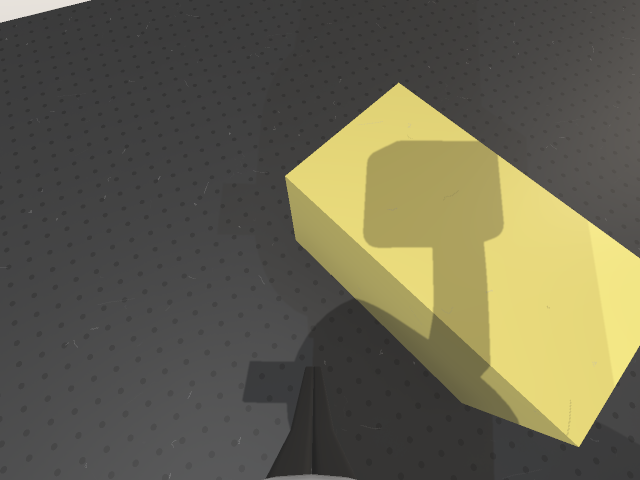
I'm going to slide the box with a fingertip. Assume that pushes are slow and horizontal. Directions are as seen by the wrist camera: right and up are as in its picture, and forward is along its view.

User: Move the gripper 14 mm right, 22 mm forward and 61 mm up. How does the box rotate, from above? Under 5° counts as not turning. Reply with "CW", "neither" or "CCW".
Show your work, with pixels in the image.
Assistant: The push goes from (313, 371) to (339, 239).
In the image, it goes mostly up.
The center of mass is at (433, 256). Projected to the push's height, it's at (417, 267).
The push's line passes left of the center of mass.
Pushing up, left of the center of mass, turns it clockwise.
Answer: CW
